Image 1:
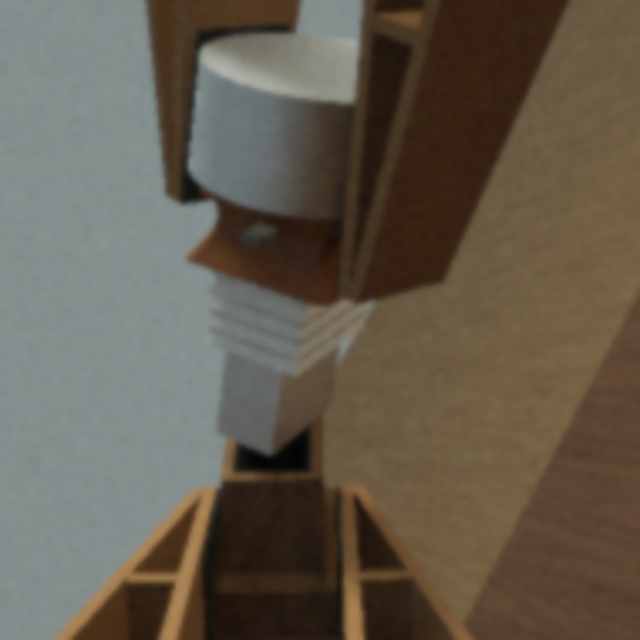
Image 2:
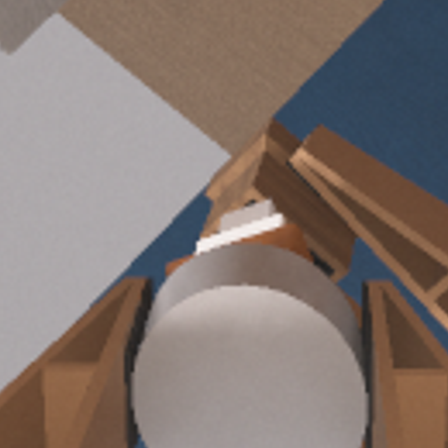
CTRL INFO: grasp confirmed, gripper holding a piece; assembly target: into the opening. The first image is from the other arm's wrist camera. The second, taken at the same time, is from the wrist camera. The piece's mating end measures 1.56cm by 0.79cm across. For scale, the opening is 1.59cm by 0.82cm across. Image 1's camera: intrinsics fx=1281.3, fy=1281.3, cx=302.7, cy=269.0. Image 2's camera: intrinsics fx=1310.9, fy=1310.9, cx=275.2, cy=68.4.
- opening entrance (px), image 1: (274, 437)
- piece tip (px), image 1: (274, 421)
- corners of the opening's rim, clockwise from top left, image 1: (245, 407), (307, 406), (306, 470), (238, 470)
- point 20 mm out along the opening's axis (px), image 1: (269, 291)
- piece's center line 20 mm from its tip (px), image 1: (294, 277)
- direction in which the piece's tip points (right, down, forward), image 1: [-0.13, 0.91, 0.39]
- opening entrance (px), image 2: (274, 254)
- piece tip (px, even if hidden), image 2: (264, 251)
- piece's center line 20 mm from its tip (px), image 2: (259, 307)
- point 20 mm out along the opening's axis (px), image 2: (253, 323)
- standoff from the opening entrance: 1.3 mm
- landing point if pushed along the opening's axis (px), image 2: (266, 246)
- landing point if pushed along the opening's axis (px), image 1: (275, 430)

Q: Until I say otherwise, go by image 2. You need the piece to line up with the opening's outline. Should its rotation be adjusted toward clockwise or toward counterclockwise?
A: It should be adjusted toward counterclockwise.

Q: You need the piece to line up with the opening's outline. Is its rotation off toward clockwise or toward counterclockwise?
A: It's off toward clockwise.

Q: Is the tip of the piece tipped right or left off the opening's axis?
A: left

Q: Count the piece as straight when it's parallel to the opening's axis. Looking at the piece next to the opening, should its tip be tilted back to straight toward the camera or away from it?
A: Its tip should be tilted back toward the camera.

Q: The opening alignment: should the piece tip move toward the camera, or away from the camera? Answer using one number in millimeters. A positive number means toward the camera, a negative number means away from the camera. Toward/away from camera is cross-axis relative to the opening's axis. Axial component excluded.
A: -0.8

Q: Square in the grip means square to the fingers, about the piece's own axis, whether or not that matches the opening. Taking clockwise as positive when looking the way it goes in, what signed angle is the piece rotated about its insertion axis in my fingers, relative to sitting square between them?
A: -20°

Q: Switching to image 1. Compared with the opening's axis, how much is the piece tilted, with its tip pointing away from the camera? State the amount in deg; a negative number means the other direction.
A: 1

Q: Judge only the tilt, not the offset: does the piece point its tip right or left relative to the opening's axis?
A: left

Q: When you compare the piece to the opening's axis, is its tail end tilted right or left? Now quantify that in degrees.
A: 9° right
